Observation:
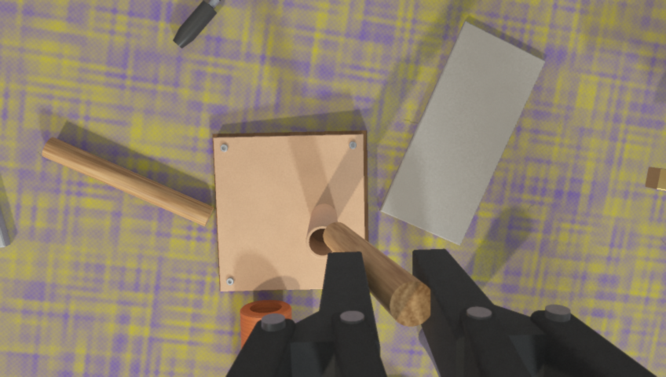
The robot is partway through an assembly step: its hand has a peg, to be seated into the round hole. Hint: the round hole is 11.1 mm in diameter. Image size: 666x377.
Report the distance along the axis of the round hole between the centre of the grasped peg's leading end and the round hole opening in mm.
Can't tell exactly from nearly end-on: about 0 to 22 mm. A side view would settle it.

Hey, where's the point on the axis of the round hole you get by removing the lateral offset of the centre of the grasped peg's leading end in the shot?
(322, 244)

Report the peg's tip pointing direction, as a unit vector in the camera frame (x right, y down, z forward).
[-0.20, -0.10, 0.98]

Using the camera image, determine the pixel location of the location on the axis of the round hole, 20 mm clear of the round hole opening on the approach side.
(322, 253)

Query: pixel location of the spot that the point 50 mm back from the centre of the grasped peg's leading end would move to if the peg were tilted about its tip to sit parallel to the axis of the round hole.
(339, 269)

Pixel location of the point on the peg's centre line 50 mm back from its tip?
(371, 266)

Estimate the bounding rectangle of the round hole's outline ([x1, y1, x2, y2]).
[308, 228, 336, 255]

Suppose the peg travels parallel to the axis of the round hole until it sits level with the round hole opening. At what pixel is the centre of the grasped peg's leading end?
(336, 233)

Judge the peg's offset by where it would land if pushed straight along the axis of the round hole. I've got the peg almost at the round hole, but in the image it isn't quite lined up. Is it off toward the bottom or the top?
top

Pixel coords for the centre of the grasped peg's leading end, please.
(336, 235)

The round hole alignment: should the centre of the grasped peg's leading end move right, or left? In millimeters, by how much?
left, 5.6 mm

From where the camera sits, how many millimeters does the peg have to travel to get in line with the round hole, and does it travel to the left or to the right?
5.6 mm, to the left

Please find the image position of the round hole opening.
(322, 242)

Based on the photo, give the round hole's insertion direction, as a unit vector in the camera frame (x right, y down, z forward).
[-0.01, -0.11, 0.99]

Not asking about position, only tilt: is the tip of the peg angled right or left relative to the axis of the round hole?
left

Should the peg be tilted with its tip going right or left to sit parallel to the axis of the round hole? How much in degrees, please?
right, 10.9°

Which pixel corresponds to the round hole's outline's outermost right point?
(336, 242)

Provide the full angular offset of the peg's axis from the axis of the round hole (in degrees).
10.9°
